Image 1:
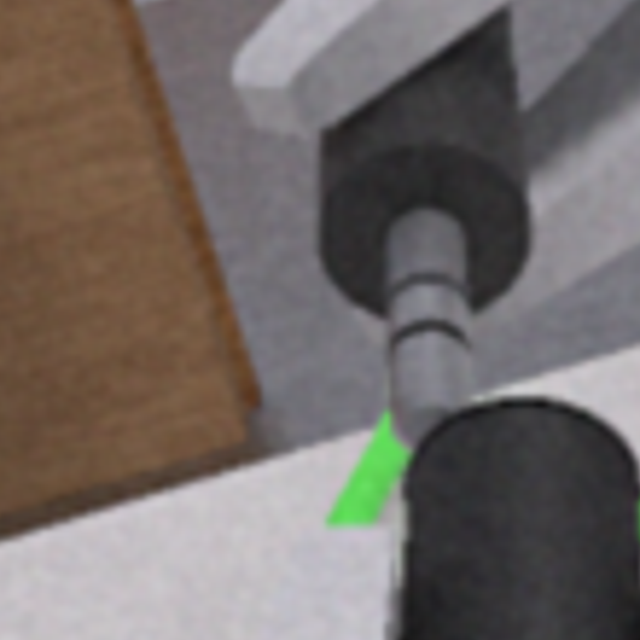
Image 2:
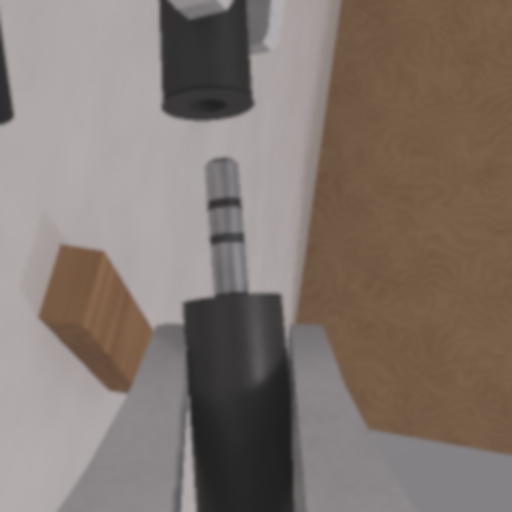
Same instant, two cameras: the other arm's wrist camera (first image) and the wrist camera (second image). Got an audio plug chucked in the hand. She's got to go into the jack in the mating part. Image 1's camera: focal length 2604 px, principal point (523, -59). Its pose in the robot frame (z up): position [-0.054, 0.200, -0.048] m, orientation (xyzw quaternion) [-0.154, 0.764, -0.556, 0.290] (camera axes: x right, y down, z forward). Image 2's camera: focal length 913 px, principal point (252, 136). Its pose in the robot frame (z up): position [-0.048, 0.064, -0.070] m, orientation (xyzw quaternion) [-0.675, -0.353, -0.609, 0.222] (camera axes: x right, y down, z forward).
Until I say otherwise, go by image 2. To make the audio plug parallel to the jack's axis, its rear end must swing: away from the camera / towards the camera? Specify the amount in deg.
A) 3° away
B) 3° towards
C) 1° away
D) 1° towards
B

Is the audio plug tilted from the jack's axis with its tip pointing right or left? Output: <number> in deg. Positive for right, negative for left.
-1

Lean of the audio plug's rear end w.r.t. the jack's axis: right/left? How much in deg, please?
right, 1°

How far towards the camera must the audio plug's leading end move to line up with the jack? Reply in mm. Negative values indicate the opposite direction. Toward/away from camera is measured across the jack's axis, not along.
3.6

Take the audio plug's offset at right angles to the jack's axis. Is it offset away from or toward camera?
Away
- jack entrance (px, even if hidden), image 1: (523, 494)
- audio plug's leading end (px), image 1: (432, 429)
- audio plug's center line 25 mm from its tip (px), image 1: (420, 111)
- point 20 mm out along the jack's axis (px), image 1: (523, 211)
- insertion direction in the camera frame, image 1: [0.00, 0.45, -0.89]
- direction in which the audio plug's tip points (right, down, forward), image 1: [0.05, 0.45, -0.89]
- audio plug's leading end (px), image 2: (220, 160)
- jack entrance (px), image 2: (207, 105)
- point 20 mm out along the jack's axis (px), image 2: (218, 307)
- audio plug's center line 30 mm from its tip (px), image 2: (246, 471)
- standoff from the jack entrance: 4.7 mm
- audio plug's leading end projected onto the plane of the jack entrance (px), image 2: (218, 116)
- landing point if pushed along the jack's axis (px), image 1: (428, 505)
